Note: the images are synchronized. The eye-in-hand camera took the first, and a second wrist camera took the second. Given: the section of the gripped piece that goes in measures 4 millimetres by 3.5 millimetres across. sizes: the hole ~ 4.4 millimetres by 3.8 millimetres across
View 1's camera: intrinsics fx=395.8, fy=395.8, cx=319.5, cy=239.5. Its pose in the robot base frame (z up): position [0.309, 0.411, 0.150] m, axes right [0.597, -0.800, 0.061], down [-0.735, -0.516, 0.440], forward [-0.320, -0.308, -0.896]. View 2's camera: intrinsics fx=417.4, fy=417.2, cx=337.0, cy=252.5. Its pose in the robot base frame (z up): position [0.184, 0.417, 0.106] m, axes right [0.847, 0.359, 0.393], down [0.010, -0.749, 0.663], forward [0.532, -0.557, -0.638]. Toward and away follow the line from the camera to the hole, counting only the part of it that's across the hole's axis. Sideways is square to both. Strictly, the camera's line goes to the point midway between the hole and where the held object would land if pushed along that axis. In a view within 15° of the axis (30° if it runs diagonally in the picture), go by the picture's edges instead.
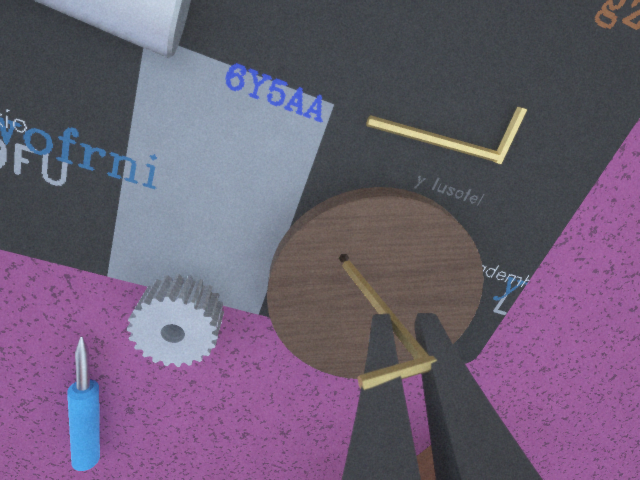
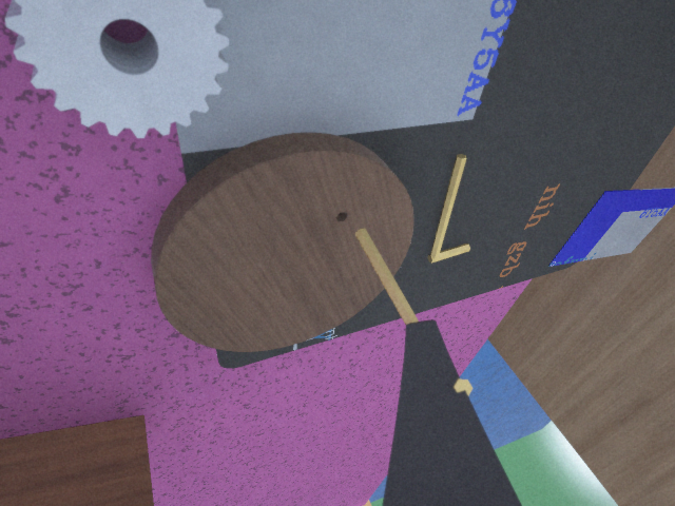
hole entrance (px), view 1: (343, 258)
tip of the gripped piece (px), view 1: (346, 264)
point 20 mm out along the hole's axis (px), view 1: (350, 285)
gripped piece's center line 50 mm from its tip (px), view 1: (417, 353)
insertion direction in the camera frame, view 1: [-0.06, -0.44, 0.90]
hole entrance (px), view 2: (341, 216)
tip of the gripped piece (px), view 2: (360, 231)
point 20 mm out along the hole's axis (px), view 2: (368, 257)
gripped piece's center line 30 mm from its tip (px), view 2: (407, 314)
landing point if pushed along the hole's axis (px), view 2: (348, 213)
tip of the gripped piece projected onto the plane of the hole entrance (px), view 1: (343, 253)

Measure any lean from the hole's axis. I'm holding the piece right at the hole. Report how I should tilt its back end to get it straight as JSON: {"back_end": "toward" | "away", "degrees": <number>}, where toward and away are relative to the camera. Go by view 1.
{"back_end": "toward", "degrees": 5}

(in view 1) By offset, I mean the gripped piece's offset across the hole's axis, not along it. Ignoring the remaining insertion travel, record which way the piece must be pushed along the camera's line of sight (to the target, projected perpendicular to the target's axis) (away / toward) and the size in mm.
Away, 2.2 mm

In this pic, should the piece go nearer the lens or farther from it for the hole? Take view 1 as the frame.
Farther

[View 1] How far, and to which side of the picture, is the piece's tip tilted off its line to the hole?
15° to the left

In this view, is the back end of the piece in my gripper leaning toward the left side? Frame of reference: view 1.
No

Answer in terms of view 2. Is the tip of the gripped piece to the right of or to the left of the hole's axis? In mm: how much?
right, 2.3 mm

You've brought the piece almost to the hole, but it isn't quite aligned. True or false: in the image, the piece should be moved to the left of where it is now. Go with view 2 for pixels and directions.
True
